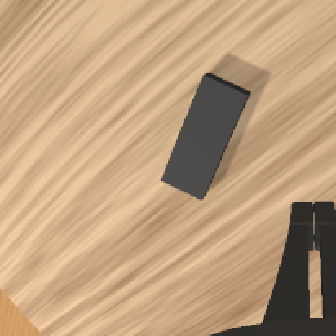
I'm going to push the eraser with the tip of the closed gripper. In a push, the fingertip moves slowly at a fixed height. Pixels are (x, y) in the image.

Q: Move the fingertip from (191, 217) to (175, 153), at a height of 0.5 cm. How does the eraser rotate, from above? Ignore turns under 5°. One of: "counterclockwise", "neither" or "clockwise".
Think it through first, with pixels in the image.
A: In the image, it goes mostly up.
The center of mass is at (204, 136).
The push's line passes left of the center of mass.
Pushing up, left of the center of mass, turns it clockwise.
Answer: clockwise
